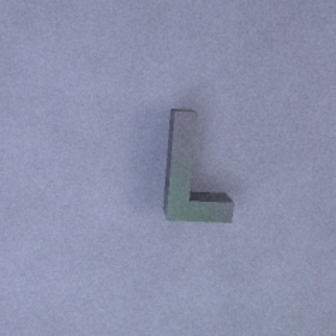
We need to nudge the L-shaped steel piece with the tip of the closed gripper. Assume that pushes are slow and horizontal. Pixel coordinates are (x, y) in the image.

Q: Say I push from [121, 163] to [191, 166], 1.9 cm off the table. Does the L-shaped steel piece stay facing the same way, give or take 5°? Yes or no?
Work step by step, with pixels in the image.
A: In the image, it goes mostly right.
The center of mass is at [187, 177].
The push's line passes above the center of mass.
Pushing right, above the center of mass, turns it clockwise.
Answer: No
